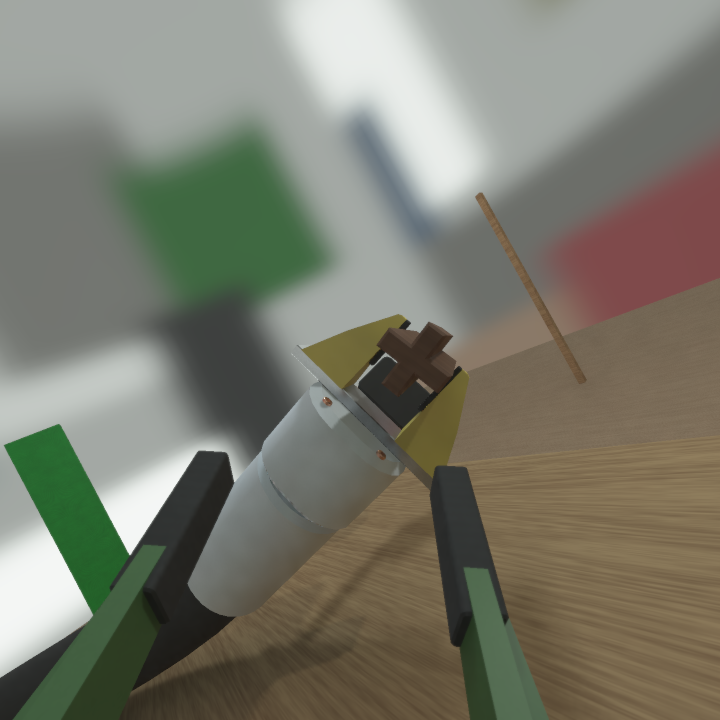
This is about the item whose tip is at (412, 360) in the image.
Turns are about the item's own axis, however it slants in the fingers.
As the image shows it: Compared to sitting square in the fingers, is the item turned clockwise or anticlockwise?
anticlockwise
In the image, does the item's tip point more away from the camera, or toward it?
toward
